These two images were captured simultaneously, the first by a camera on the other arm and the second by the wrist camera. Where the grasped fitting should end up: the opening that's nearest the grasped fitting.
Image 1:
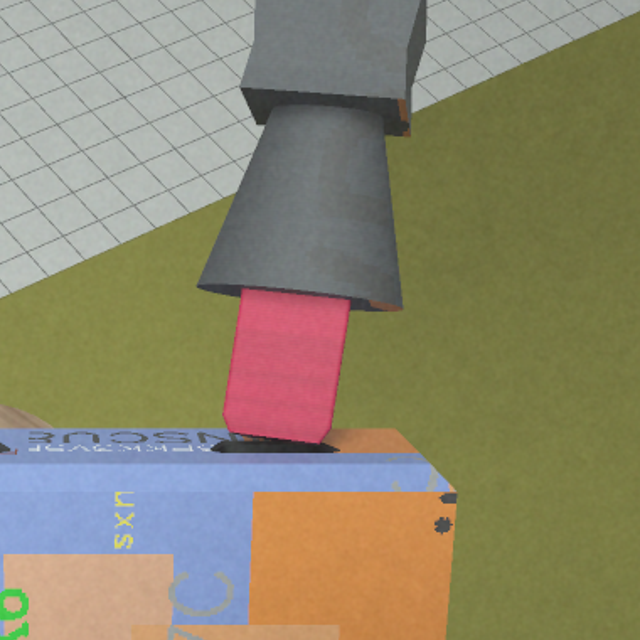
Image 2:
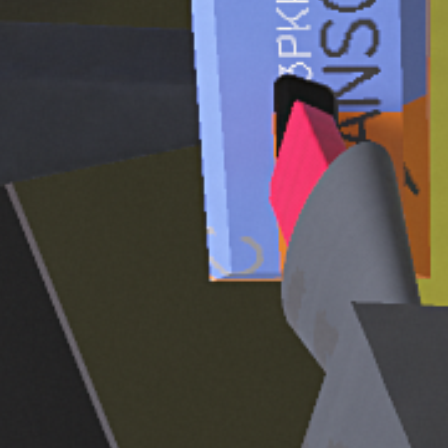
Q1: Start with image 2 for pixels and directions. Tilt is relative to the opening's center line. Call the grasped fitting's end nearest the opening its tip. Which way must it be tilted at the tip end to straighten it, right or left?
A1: right
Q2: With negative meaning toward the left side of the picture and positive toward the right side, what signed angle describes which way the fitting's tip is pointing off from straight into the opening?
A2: -17°
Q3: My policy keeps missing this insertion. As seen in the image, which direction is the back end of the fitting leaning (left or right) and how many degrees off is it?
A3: Right, 17 degrees
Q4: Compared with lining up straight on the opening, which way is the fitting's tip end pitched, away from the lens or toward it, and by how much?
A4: Toward the lens, 7°
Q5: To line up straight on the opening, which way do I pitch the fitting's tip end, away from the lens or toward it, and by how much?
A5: Away from the lens, 7°
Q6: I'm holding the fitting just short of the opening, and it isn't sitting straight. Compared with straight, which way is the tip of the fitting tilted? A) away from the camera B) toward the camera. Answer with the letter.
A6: B
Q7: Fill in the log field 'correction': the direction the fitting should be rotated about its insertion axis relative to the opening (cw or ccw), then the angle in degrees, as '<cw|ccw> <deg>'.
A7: ccw 17
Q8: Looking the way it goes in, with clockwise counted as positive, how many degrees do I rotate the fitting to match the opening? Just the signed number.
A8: -17
